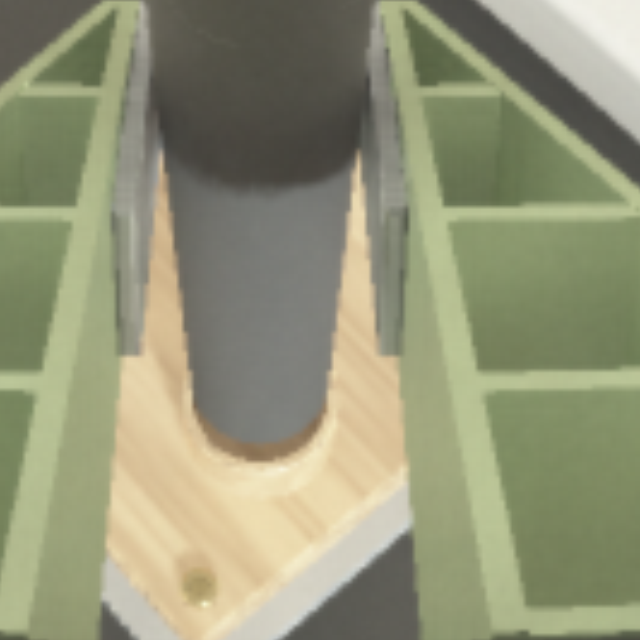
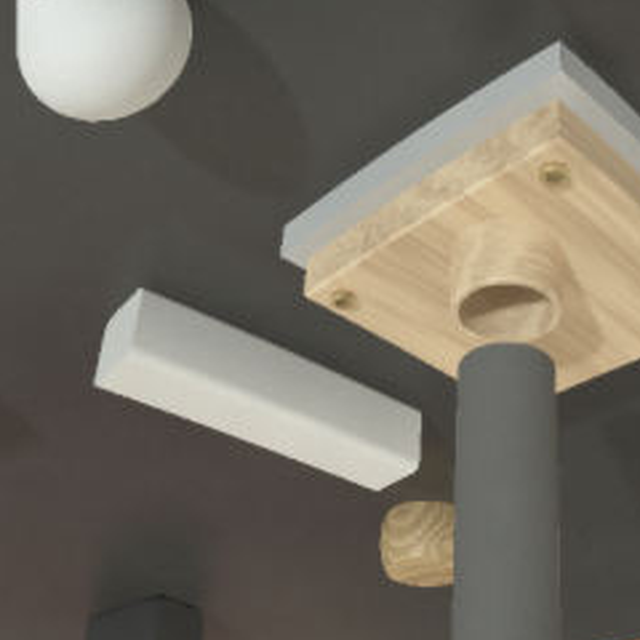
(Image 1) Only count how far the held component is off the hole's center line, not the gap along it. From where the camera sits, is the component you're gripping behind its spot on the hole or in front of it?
In front

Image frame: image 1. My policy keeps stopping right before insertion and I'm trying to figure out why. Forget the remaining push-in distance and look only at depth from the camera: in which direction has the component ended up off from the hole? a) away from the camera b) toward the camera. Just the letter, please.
b

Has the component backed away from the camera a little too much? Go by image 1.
No
